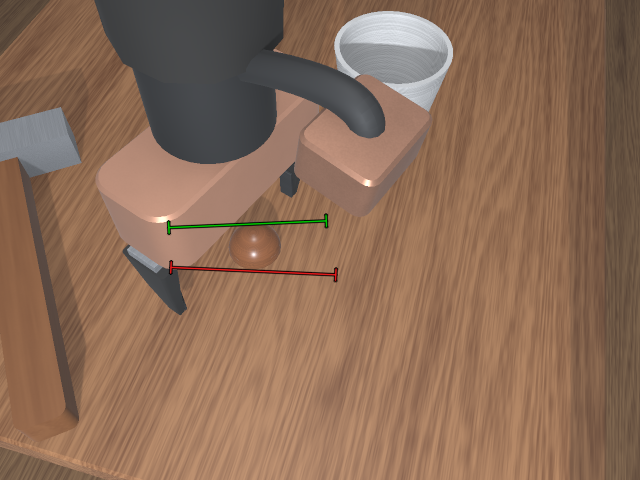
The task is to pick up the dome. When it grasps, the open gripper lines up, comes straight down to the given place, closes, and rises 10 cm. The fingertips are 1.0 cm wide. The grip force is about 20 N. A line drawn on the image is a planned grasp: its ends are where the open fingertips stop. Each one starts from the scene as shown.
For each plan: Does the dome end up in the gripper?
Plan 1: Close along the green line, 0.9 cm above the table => No.
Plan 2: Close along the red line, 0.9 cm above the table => No.
